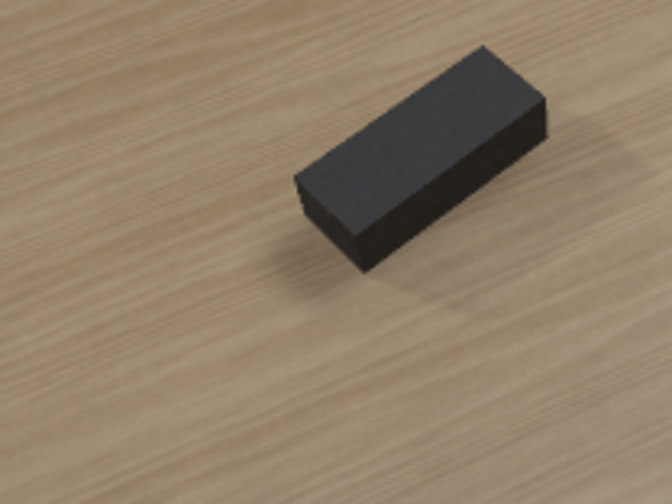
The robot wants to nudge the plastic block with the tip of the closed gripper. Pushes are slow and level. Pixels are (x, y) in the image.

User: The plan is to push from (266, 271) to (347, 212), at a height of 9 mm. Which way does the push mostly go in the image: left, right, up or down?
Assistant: right

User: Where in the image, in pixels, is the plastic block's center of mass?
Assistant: (425, 156)

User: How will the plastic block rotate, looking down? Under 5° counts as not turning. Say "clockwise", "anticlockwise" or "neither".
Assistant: neither
